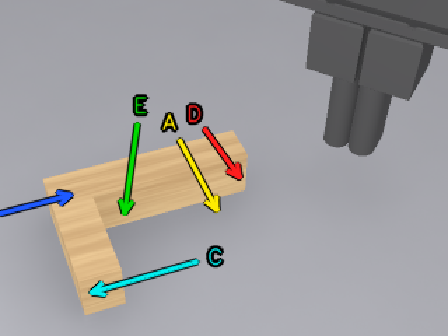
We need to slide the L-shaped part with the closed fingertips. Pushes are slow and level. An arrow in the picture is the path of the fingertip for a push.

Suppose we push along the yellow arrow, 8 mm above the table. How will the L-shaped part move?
It slides, and turns clockwise by about 40° (seen from above).
